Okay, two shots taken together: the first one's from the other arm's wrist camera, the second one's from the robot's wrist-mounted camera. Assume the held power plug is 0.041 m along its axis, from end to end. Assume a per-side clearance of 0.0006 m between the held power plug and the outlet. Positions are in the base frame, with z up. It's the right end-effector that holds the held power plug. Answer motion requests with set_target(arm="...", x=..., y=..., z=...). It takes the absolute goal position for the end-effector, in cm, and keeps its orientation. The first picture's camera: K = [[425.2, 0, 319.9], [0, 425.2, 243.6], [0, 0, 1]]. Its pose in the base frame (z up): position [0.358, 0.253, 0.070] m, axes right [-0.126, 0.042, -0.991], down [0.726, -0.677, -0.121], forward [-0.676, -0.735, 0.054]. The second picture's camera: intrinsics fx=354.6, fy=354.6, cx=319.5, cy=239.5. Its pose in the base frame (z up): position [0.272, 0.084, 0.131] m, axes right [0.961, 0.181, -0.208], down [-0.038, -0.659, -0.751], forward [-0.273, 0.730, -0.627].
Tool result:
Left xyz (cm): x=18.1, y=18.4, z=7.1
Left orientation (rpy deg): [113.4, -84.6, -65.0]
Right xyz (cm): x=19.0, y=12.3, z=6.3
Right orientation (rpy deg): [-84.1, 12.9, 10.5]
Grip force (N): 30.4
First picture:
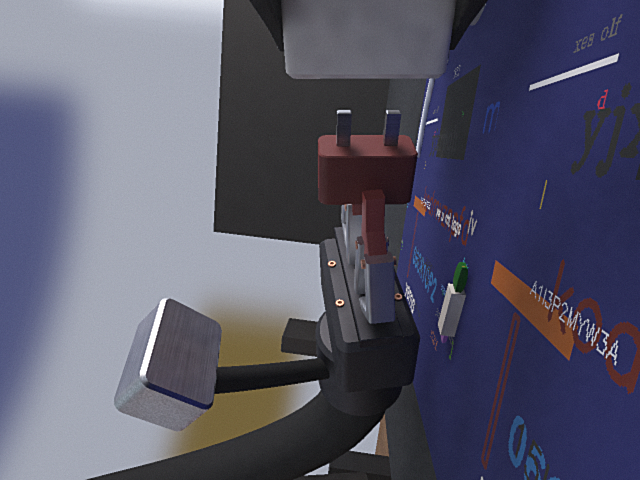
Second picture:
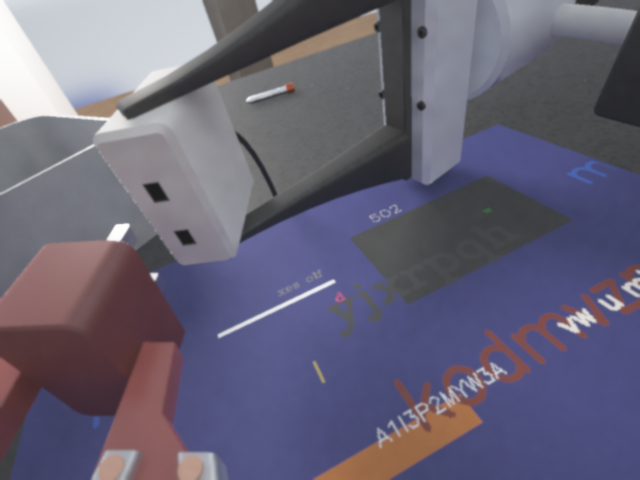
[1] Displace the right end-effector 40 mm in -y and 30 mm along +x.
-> set_target(arm="right", x=22.0, y=8.3, z=6.3)
